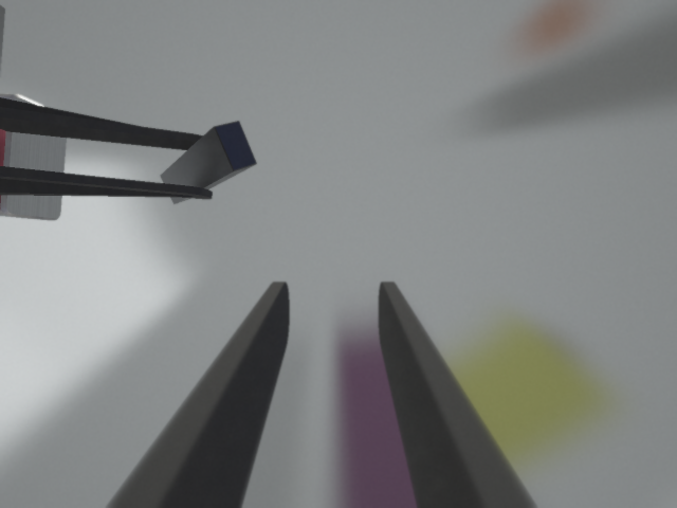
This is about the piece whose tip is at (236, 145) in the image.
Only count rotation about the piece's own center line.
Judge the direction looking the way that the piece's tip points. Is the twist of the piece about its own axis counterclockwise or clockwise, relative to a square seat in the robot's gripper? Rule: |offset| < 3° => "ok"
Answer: Clockwise
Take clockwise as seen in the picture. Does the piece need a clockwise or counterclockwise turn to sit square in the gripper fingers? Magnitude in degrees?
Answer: Clockwise, 28°
